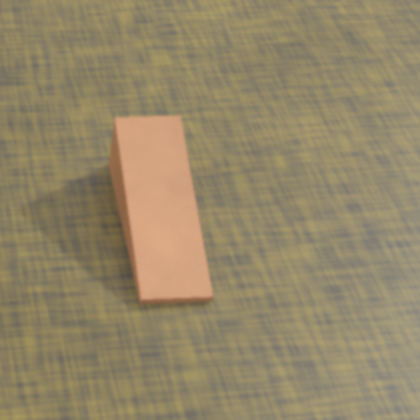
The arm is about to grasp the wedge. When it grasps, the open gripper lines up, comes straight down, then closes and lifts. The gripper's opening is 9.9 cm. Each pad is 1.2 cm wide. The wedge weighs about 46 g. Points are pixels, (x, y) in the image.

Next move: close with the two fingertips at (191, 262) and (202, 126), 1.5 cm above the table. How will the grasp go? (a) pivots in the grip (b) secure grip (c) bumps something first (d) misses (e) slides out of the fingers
e
